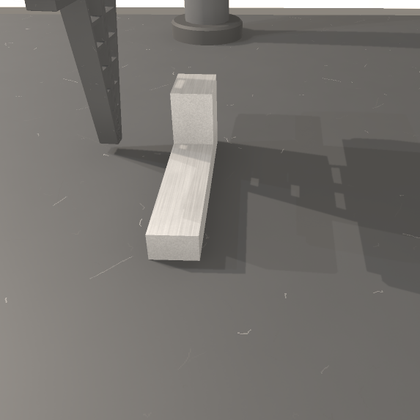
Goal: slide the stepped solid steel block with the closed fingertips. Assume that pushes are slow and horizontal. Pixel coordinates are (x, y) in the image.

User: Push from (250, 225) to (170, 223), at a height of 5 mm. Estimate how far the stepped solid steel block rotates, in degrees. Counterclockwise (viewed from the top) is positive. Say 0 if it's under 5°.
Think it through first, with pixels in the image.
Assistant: In the image, it goes mostly left.
The center of mass is at (191, 151). Projected to the push's height, it's at (192, 168).
The push's line passes below the center of mass.
Pushing left, below the center of mass, turns it clockwise.
Answer: -17
